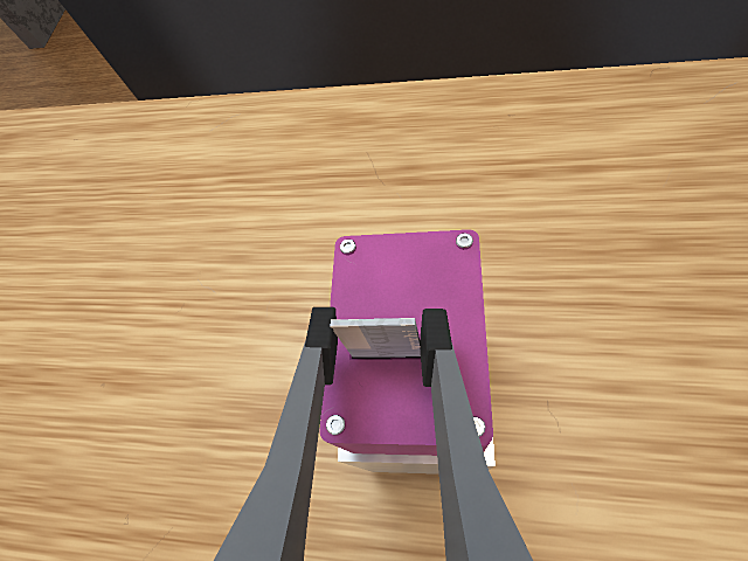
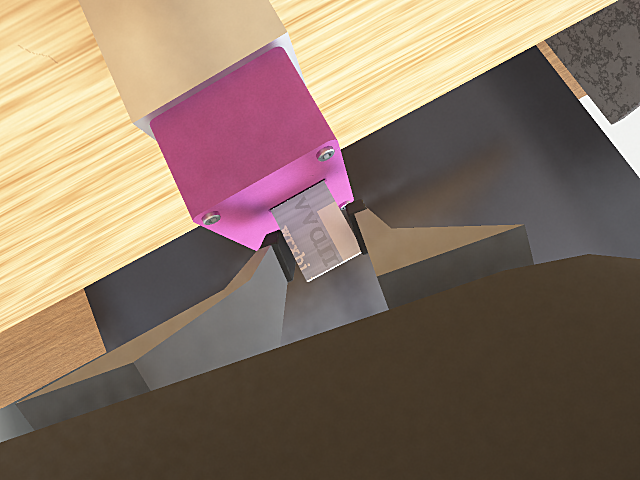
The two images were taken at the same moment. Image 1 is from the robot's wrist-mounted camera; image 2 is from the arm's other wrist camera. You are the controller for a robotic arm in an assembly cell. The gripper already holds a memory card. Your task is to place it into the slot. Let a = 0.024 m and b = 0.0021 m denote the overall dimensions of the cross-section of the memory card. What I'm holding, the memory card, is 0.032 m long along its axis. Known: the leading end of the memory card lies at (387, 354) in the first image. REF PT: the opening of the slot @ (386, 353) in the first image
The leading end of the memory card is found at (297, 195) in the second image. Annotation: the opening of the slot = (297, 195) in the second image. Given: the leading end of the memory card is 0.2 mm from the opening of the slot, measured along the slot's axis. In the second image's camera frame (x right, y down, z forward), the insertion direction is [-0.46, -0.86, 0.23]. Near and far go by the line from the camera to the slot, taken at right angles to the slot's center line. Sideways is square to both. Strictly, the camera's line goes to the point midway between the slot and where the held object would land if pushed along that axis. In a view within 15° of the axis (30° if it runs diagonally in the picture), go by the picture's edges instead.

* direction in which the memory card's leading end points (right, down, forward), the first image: [0.16, 0.42, 0.89]
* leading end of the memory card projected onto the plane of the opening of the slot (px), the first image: (387, 354)
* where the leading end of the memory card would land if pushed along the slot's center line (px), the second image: (297, 195)

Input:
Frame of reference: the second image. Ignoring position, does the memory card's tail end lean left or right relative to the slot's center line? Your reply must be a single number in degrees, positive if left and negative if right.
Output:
0
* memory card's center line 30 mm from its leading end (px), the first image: (373, 324)
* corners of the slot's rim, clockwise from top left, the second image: (269, 209), (324, 178), (325, 181), (271, 211)
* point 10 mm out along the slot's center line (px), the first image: (382, 345)
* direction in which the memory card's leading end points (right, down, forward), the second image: [-0.46, -0.86, 0.23]

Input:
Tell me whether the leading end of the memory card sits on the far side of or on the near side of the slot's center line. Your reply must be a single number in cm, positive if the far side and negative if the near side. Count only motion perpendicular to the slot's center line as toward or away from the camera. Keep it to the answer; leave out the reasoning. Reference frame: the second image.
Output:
0.0

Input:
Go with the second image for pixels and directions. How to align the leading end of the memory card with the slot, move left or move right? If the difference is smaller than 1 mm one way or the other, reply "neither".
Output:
neither
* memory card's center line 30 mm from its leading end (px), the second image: (332, 262)
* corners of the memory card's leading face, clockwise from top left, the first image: (353, 351), (422, 350), (422, 356), (352, 357)

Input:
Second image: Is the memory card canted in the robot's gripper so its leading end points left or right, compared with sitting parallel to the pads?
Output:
left
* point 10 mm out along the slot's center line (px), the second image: (309, 216)
